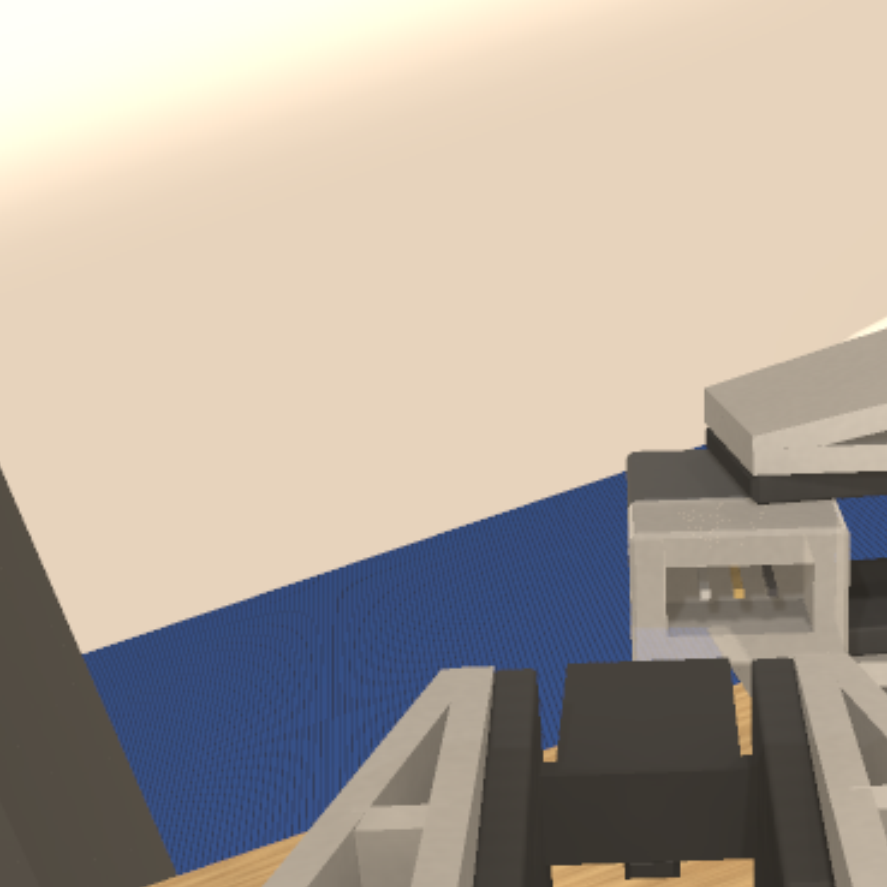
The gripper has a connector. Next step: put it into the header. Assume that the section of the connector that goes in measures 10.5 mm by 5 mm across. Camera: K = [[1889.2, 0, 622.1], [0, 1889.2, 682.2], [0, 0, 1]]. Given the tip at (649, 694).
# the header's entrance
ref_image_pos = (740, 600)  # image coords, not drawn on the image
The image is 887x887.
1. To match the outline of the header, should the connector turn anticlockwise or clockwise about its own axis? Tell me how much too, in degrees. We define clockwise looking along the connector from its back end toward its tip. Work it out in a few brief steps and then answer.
Across its tip, its midline runs from (569, 697) to (730, 692)
Matched to the header, that would run from (569, 696) to (730, 693)
So it's rolled about 1° anticlockwise
So: 1 degree clockwise
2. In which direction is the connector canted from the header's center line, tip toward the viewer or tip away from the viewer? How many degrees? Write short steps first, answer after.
If it were straight, the connector would be seen about 22° from end-on
It's seen about 21° from end-on
Its back end leans 22 - 21 = 1° toward the viewer, so its tip points away from the viewer
So: 1 degree away
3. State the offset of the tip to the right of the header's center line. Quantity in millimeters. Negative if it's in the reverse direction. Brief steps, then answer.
Tip at (649, 694), header at (740, 600)
Gap along the axis ≈ 16.6 mm
Pushed straight in, it lands at (645, 610)
Its miss has a component of 95.6 px to the left
Scale that way ≈ 13.65 px/mm
Offset = 95.6 / 13.65 = 7.0 mm
So: -7.0
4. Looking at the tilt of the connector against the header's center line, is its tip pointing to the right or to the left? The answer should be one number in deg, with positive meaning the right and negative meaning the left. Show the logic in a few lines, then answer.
Tip at (649, 694)
10 mm back along its center line: (649, 754)
If it were straight, that would be at (653, 756)
The difference has a component of 2.9 px to the left
At about 16.57 px/mm, that's 2.9 / 16.57 = 0.2 mm
Its back end leans asin(0.2 / 10) = 1° that way, so its tip points to the right
So: +1
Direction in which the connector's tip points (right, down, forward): [0.01, -0.36, 0.93]
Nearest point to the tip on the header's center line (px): (756, 683)
